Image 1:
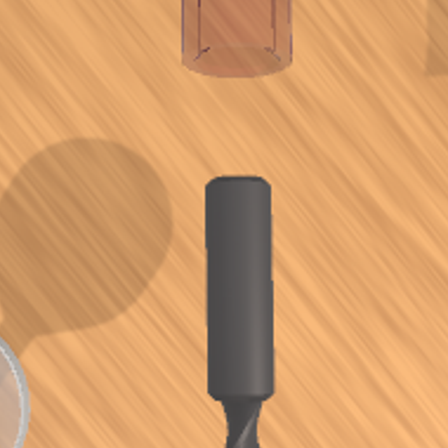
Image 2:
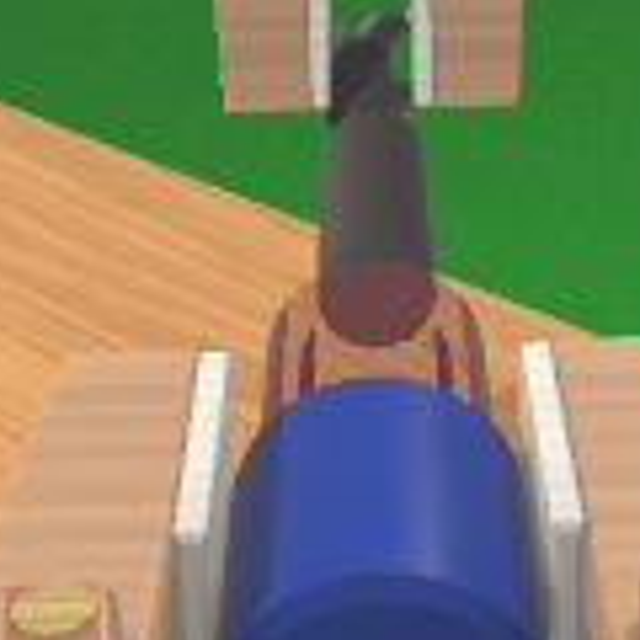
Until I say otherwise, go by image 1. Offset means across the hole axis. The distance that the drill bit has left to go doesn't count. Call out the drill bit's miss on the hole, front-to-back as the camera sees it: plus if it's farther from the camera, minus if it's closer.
+3.5 mm
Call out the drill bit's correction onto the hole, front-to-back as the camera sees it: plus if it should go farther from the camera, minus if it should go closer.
-3.5 mm
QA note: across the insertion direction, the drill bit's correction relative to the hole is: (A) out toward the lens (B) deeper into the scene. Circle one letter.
A
